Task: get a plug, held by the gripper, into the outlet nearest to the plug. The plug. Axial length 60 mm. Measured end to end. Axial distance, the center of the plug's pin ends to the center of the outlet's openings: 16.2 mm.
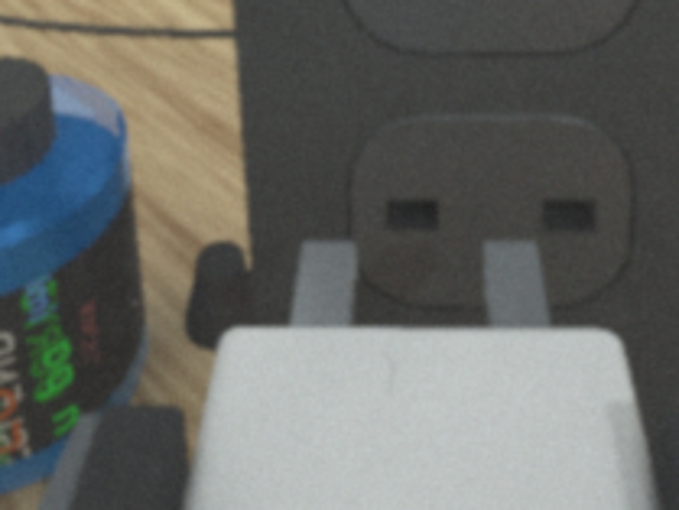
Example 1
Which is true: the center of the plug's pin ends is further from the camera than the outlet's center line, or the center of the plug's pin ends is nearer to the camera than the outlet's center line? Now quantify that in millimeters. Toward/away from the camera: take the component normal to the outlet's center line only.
Nearer, 9 mm

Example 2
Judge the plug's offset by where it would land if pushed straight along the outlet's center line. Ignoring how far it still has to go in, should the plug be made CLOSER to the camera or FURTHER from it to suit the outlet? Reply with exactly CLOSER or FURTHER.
FURTHER
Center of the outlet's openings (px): (490, 215)
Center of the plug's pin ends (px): (419, 253)
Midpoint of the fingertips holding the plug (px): (420, 504)
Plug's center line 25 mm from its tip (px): (420, 450)
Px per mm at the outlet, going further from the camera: 6.0
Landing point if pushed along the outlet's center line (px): (419, 163)
